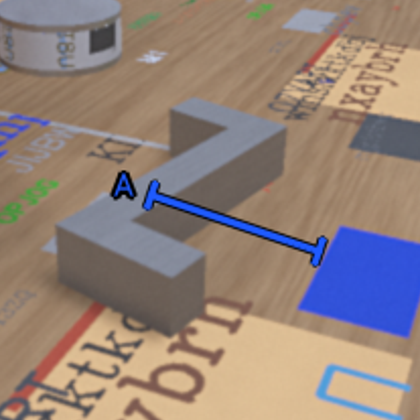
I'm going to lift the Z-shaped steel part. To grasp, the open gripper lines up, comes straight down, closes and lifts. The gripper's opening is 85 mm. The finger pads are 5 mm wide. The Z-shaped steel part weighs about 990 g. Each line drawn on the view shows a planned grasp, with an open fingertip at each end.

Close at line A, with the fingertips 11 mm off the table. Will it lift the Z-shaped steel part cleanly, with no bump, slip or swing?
Yes.
